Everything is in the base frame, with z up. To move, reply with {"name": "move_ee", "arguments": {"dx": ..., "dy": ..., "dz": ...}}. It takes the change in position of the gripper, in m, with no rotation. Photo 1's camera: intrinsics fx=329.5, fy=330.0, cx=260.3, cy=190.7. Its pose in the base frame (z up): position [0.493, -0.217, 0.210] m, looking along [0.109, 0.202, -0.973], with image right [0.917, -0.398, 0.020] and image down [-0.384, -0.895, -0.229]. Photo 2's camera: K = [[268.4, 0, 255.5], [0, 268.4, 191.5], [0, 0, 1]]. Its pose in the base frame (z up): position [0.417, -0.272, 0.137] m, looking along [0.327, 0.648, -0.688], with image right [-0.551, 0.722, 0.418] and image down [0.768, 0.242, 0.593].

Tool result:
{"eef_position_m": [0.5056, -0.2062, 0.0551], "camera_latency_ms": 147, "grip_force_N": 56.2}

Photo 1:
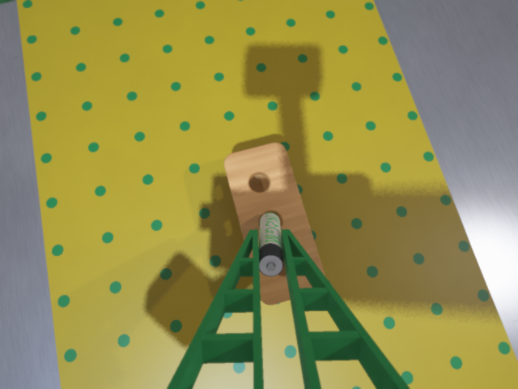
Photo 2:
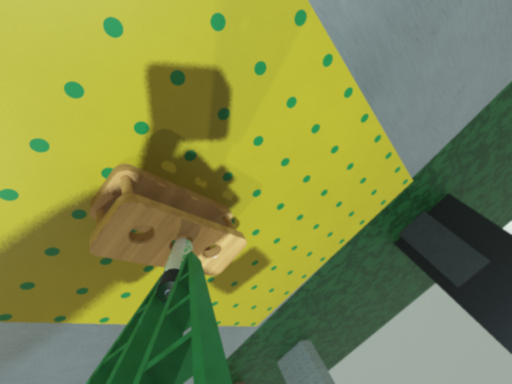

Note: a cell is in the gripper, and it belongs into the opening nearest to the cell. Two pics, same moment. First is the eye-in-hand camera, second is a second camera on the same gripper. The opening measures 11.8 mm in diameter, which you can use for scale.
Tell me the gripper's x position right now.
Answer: 0.5056
